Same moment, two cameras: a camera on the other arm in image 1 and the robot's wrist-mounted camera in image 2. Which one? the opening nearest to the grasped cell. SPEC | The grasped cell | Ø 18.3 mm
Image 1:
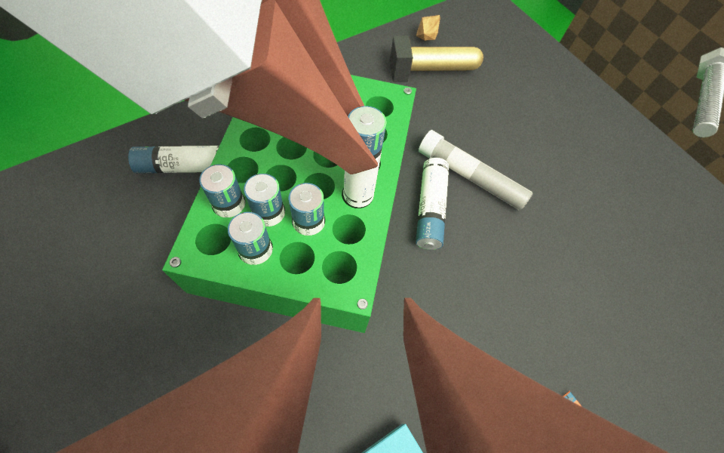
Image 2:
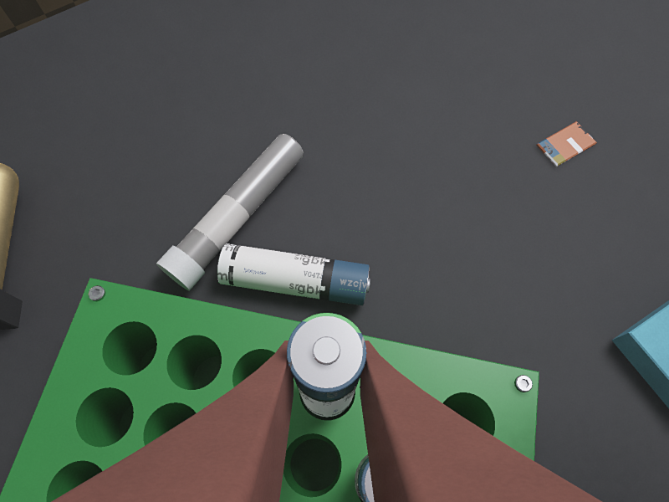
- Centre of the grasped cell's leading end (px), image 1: x=358, y=194
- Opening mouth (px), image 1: x=357, y=194
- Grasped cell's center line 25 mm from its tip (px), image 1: x=361, y=170
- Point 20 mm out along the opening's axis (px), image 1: x=359, y=176
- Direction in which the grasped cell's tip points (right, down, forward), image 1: [-0.07, 0.44, 0.89]
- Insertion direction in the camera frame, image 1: [-0.07, 0.44, 0.90]
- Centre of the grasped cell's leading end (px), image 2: x=327, y=389
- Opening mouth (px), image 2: x=327, y=391
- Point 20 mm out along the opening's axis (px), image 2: x=327, y=382
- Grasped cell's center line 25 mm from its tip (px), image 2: x=327, y=378
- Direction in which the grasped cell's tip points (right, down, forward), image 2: [0.00, 0.38, 0.93]
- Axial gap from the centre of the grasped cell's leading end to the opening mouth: 0.2 mm
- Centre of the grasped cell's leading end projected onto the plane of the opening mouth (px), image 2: x=327, y=389
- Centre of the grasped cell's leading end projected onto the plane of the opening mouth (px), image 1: x=358, y=194
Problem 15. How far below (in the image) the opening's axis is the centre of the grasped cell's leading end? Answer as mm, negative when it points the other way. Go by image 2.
-0.5
